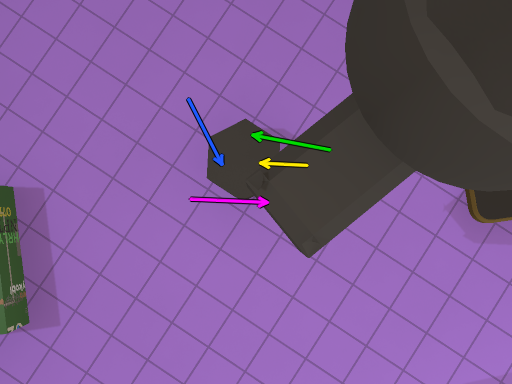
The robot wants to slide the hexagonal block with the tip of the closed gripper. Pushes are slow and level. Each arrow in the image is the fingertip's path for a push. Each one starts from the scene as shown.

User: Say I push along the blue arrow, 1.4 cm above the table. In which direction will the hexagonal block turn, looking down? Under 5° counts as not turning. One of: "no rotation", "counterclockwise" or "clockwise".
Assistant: counterclockwise

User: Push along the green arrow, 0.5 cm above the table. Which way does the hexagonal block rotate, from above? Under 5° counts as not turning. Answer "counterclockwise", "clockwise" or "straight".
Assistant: counterclockwise

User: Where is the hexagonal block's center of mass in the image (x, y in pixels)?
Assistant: [244, 162]
